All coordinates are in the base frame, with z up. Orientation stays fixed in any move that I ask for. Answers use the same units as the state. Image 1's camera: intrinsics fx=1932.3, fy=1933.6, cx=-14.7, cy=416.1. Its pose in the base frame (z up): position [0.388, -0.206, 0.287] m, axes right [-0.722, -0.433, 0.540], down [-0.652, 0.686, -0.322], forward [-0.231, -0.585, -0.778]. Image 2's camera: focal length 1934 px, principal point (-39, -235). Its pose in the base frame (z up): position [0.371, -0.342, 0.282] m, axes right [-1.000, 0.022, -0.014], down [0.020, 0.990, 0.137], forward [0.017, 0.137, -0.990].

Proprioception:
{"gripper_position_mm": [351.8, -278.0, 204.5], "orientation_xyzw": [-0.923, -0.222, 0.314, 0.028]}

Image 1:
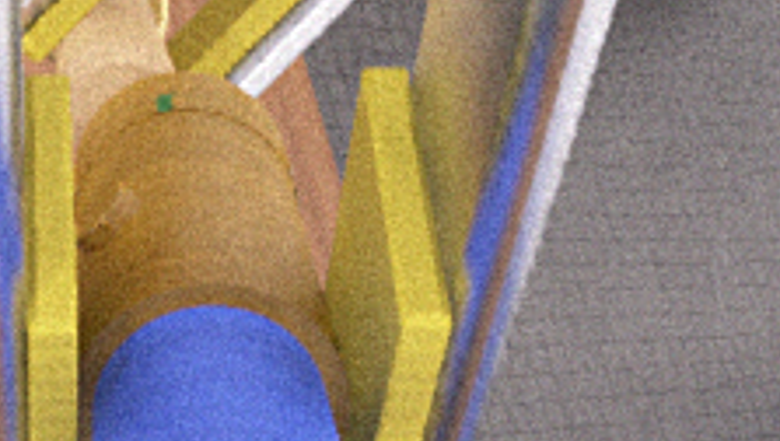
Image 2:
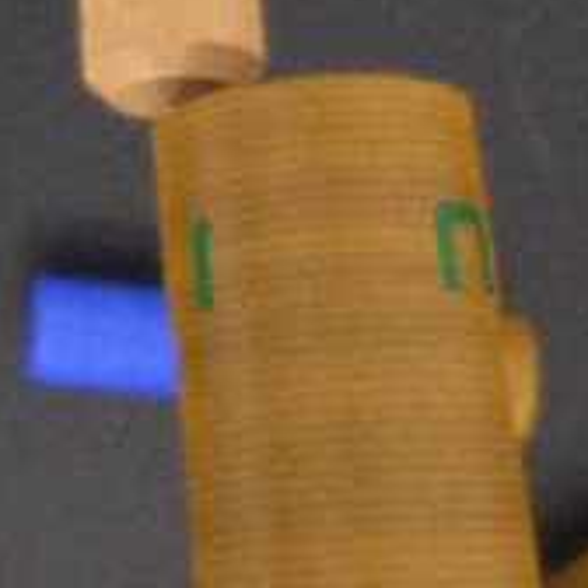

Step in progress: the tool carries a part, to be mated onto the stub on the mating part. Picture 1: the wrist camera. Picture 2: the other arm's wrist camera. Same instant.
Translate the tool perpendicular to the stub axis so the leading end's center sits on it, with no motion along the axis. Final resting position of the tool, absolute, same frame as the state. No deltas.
[358.6, -278.3, 204.9]
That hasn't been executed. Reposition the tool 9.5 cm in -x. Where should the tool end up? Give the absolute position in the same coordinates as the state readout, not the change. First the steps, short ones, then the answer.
Now at [351.8, -278.0, 204.5]
Move by [-95.0, 0.0, 0.0]
x: 351.8 - 95.0 = 256.8
y: -278.0 + 0.0 = -278.0
z: 204.5 + 0.0 = 204.5
=> [256.8, -278.0, 204.5]
